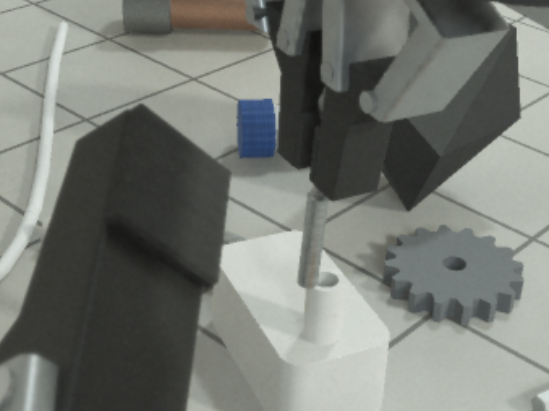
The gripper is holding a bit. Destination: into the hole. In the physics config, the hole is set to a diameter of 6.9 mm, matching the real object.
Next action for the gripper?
Swing the bit's back end 3 degrees to the left, pivoting on its bottom. Move the bit 5 mm to the right and 6 mm away from the viewer. Then slide it straight in.

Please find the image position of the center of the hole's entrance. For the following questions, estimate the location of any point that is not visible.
(325, 279)

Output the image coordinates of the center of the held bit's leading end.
(307, 283)

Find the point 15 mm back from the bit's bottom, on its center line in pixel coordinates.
(313, 233)

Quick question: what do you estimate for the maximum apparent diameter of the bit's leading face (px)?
17 px

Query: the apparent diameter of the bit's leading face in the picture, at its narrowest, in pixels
10 px

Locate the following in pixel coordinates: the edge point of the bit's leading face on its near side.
(306, 288)

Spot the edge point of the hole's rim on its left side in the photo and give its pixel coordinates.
(312, 278)

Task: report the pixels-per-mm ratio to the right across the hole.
3.9

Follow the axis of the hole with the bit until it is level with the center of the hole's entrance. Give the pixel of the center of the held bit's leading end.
(306, 291)
